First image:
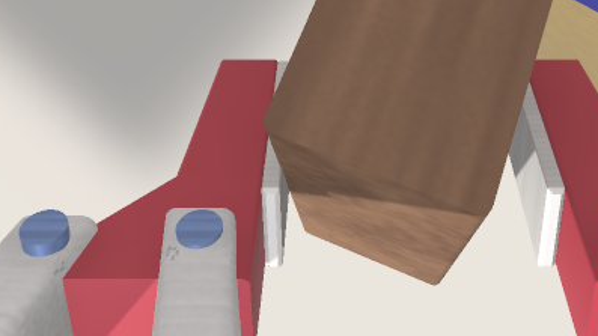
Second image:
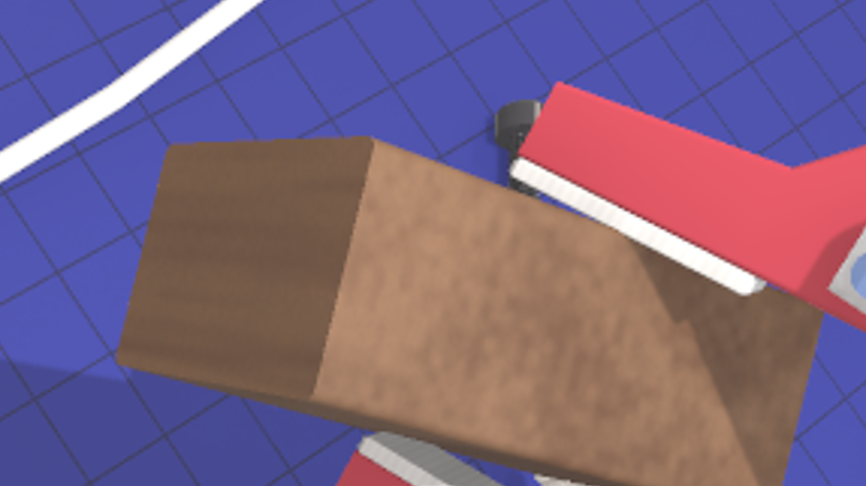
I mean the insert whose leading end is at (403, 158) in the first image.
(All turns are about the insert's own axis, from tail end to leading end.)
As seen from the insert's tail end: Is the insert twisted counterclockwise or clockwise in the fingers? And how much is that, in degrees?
clockwise, 21°
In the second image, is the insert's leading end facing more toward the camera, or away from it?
toward
